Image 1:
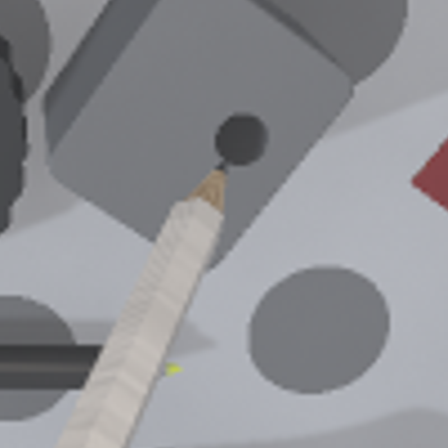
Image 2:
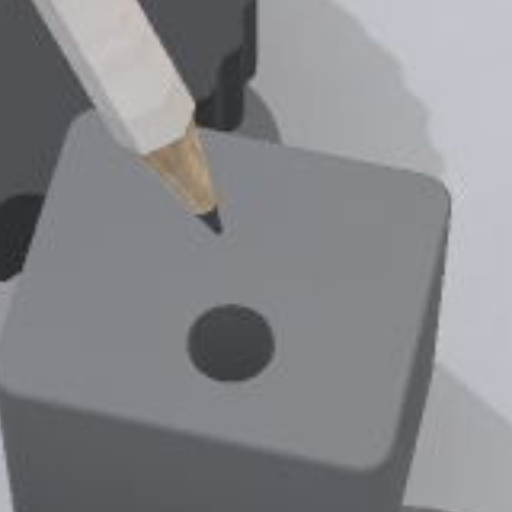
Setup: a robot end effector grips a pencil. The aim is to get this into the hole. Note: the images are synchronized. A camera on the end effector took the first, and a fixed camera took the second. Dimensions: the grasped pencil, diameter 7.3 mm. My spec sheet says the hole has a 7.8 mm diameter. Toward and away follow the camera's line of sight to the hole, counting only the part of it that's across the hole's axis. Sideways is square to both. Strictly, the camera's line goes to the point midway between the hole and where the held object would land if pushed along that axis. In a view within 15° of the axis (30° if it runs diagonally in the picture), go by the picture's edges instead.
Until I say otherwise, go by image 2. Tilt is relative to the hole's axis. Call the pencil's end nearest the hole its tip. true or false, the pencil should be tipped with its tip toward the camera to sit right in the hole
false

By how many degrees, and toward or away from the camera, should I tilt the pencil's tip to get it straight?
17 degrees, away from the camera.

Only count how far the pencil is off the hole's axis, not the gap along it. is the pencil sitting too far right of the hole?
no

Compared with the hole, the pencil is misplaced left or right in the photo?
Left

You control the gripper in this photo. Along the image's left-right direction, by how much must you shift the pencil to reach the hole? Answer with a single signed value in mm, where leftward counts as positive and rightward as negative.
-1.0 mm

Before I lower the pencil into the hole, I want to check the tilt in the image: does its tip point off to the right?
Yes

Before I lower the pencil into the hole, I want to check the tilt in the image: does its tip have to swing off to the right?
No

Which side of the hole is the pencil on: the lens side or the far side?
the far side
